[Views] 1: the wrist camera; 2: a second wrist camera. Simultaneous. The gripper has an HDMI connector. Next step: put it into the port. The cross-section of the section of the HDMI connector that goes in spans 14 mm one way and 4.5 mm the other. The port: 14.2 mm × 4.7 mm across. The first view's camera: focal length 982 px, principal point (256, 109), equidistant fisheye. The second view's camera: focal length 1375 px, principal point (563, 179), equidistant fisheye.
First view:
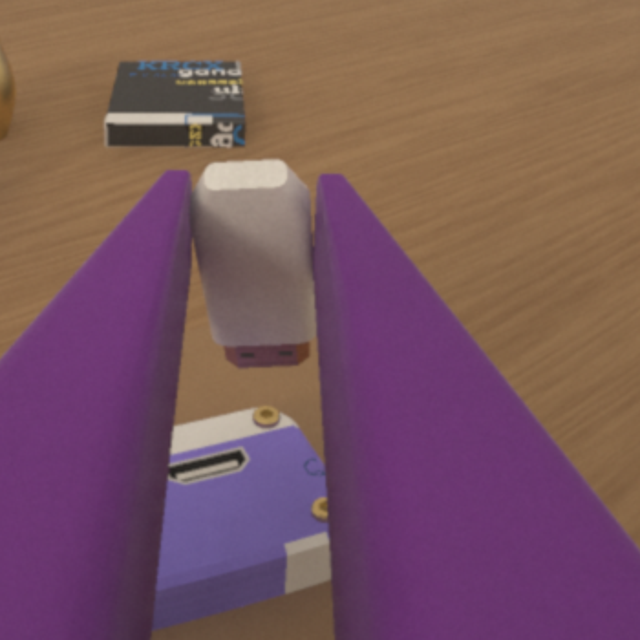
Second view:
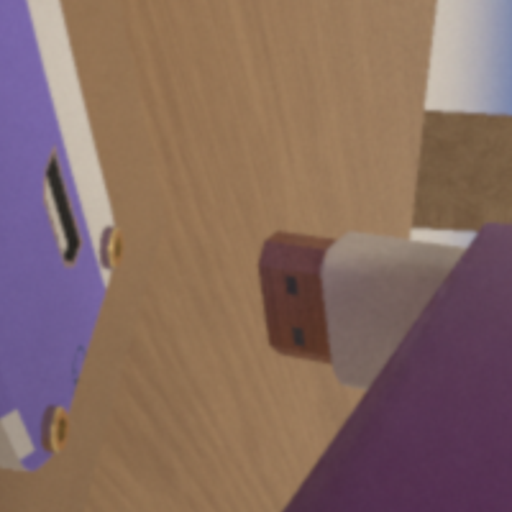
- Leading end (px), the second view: (272, 296)
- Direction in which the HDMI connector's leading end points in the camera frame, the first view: [0.08, 0.73, 0.68]
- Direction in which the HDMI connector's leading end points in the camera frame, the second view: [-0.93, -0.10, 0.35]

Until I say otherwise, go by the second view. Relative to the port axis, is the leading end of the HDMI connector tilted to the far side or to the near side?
Far side

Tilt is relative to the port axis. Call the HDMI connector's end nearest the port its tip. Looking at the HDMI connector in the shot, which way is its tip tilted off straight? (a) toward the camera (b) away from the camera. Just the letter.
b

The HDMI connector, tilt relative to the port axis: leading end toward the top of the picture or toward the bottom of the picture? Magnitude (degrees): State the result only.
4.3° up

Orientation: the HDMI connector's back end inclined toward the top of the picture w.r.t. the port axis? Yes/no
No
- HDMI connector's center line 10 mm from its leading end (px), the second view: (351, 310)

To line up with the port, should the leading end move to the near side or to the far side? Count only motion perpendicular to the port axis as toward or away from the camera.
Near side

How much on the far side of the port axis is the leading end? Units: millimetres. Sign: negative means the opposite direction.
7.8

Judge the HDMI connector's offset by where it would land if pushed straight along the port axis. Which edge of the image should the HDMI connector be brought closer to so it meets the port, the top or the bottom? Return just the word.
top
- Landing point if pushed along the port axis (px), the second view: (79, 282)
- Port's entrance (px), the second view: (61, 214)
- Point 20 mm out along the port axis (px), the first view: (207, 380)
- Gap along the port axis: 22.5 mm
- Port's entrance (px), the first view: (207, 467)

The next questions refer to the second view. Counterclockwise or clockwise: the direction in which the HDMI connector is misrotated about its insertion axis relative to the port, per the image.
clockwise

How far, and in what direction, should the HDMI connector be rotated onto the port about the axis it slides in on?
22.6 degrees counterclockwise
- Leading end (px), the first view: (268, 356)
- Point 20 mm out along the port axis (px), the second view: (239, 226)
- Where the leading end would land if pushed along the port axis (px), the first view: (264, 454)
